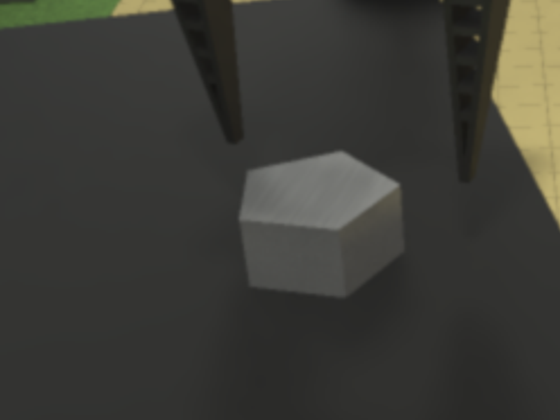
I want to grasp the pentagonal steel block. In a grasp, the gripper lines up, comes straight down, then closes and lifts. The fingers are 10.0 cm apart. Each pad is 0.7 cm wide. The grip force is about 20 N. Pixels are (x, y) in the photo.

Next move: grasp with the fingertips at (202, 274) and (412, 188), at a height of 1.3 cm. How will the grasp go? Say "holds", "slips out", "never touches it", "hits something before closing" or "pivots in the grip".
holds
